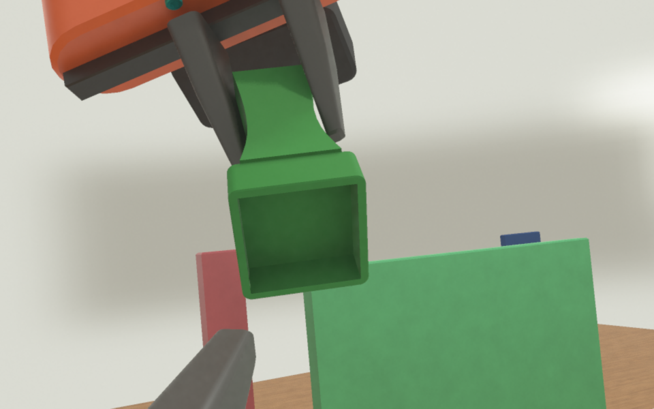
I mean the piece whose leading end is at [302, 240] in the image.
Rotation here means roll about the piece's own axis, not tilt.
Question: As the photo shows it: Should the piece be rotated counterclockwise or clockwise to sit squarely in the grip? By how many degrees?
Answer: counterclockwise, 18°
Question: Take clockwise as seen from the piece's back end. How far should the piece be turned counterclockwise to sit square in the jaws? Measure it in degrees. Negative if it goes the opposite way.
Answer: -18
